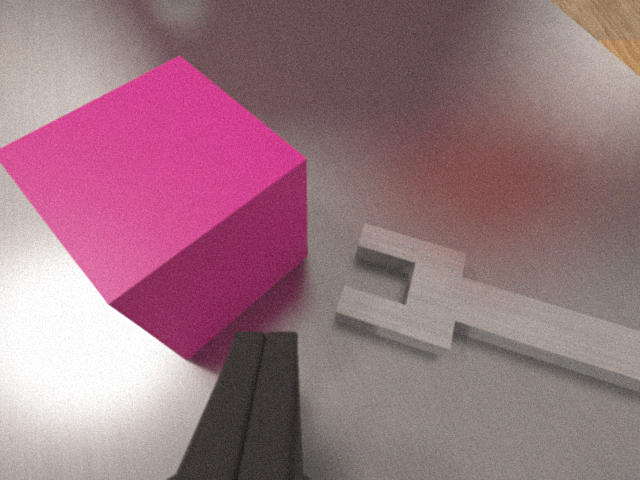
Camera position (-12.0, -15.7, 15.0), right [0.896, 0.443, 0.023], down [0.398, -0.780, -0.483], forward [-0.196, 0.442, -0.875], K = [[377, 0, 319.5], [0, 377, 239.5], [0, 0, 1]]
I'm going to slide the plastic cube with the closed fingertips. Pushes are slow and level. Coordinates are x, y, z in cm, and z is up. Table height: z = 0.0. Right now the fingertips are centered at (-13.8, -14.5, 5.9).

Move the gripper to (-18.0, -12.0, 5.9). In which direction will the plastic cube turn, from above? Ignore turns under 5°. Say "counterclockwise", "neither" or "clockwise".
neither
